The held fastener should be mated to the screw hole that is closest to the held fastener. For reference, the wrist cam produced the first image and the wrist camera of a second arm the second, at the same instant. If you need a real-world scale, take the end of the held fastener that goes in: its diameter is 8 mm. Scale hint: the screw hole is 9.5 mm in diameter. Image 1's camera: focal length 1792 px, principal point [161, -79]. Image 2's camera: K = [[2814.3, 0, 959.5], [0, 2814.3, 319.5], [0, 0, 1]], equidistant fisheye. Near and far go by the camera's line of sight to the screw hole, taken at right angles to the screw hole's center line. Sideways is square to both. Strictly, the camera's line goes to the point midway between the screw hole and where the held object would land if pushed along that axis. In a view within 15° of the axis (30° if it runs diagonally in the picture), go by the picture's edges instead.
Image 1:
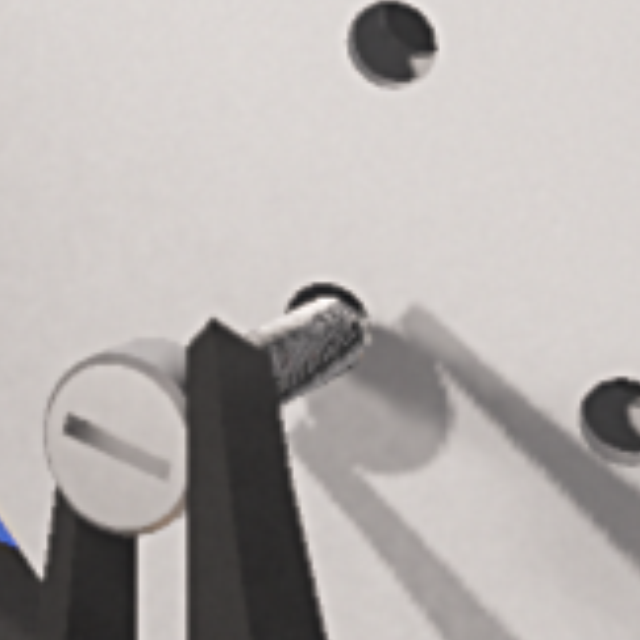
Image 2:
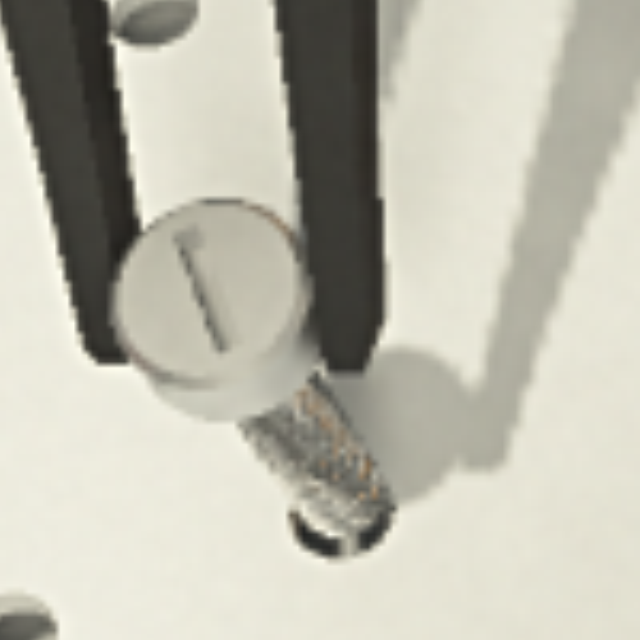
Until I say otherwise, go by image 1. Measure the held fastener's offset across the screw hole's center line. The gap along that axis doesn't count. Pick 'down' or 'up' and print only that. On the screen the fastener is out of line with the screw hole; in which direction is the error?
down
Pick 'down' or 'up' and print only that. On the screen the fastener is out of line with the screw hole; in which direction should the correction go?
up
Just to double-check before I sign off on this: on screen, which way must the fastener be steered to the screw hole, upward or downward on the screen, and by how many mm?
Upward, 0.7 mm
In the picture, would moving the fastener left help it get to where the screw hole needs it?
Yes
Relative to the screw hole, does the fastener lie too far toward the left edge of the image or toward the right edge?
It lies too far toward the right edge.
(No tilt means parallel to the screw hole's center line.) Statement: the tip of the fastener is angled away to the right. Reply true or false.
true
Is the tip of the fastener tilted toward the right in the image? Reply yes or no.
yes
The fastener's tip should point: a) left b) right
a
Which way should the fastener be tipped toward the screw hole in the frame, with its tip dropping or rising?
rising
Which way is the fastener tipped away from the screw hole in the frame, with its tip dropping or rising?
dropping
